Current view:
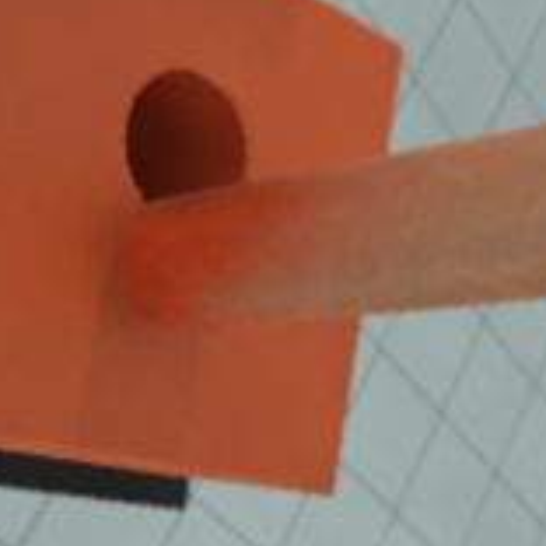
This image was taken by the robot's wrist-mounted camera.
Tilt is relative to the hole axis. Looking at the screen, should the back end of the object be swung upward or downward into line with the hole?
downward

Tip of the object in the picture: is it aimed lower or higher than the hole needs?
lower

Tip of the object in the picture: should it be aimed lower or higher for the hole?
higher

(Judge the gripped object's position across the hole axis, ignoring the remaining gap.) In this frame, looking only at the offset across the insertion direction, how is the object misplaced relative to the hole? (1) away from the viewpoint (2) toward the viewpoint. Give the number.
2

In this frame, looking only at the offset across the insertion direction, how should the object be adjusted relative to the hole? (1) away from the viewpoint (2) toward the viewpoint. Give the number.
1

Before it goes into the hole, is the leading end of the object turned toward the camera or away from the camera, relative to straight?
away

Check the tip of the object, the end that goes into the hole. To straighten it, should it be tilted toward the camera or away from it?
Toward the camera

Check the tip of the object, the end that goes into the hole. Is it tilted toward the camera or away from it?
Away from it

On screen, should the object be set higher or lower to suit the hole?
higher

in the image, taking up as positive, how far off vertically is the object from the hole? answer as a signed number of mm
-13.6 mm

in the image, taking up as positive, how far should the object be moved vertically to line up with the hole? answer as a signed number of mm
+13.6 mm
